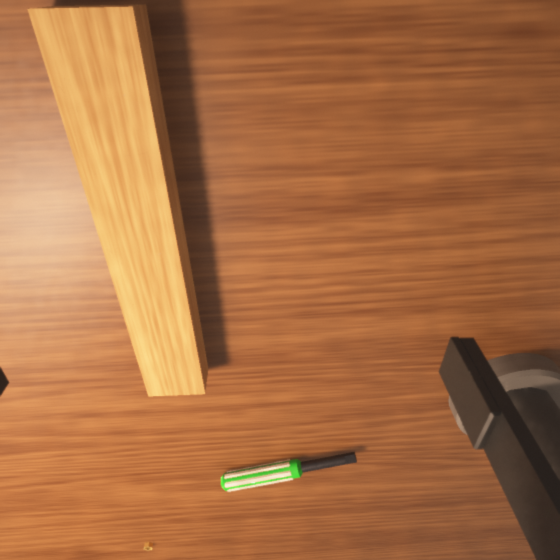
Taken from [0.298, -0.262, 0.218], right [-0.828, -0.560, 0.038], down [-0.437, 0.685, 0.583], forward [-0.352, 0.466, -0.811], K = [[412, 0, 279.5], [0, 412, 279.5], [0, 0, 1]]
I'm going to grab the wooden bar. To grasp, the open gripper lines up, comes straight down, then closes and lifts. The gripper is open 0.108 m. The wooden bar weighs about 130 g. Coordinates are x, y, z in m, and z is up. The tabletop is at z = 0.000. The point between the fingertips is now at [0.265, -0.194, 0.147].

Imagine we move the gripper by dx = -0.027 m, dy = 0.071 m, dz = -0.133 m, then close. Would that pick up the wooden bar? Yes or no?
No

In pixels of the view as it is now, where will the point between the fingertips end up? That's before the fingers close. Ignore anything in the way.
[221, 284]

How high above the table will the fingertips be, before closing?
0.014 m

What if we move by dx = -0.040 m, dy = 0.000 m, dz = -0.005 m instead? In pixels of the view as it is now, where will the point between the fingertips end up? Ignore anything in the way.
[348, 397]

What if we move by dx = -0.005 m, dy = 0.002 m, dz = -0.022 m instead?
[242, 314]

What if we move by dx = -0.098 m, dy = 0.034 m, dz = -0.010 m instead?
[406, 486]

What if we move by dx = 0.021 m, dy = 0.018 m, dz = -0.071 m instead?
[168, 231]

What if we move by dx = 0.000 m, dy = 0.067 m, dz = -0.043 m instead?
[150, 379]

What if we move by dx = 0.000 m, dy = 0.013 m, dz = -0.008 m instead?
[204, 366]

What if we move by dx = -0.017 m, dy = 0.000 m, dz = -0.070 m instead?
[276, 245]

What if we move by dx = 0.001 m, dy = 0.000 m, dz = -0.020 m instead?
[228, 306]
